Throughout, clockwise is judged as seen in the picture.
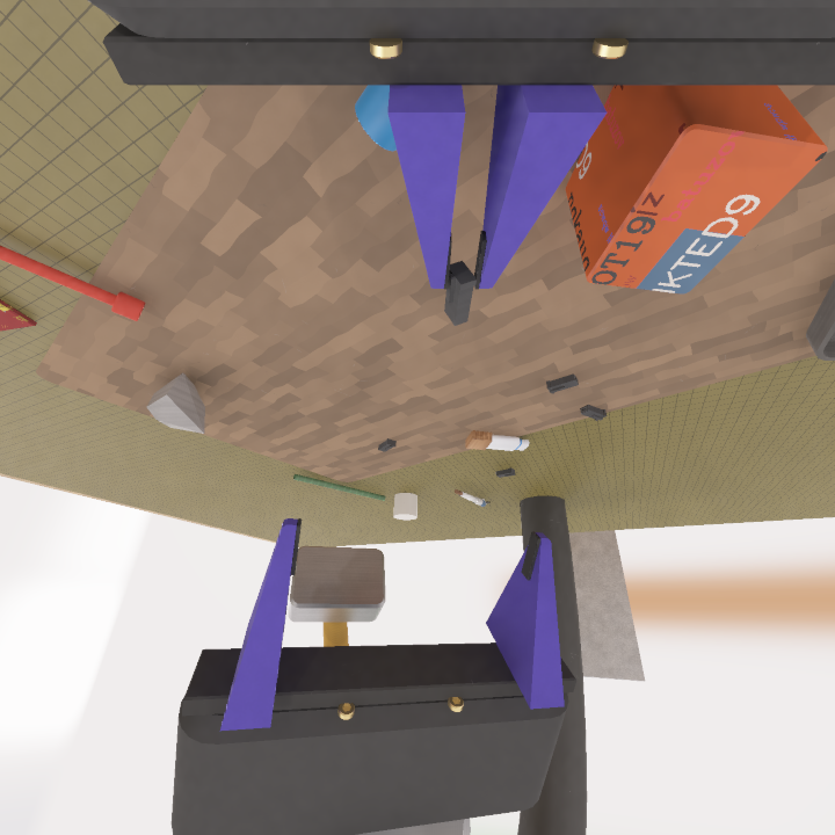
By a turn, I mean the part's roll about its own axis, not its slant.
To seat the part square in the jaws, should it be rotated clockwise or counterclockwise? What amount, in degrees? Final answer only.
25° clockwise
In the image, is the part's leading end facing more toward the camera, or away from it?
away
